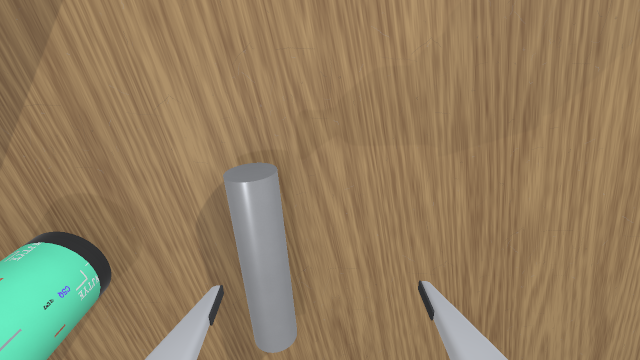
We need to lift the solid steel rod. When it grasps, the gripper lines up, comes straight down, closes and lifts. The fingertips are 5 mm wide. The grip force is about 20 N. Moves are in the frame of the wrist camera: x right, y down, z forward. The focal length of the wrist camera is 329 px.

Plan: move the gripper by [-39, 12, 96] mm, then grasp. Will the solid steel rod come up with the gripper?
Yes.

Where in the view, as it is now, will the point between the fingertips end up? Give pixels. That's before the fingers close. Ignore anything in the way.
[268, 260]

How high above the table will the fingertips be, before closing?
16 mm

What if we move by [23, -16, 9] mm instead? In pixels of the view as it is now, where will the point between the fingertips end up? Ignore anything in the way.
[369, 245]

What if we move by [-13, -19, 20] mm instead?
[295, 236]
